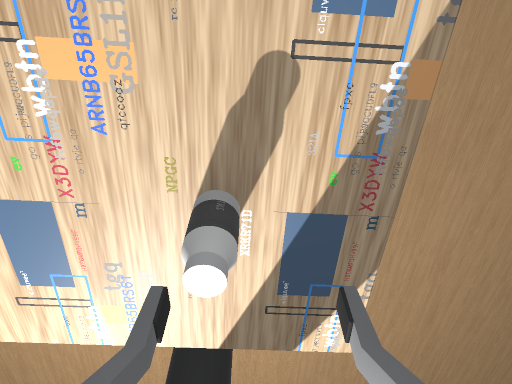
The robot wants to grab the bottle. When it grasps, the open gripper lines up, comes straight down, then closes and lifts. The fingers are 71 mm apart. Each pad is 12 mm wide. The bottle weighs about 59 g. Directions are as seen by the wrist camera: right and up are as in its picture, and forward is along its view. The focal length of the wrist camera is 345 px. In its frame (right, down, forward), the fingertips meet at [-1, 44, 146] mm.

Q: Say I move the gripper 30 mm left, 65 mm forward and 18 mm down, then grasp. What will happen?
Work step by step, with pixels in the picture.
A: Open fingertips: [146, 293] and [262, 293]
Their height above the table: 89 mm
Way in: clear.
Between the pads: nothing. They close 7 mm short of it.
Answer: The fingers miss it, and close on air.

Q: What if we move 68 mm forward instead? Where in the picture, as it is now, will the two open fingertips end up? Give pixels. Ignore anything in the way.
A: [196, 263] and [311, 263]

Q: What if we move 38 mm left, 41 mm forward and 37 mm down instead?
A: [118, 343] and [249, 342]
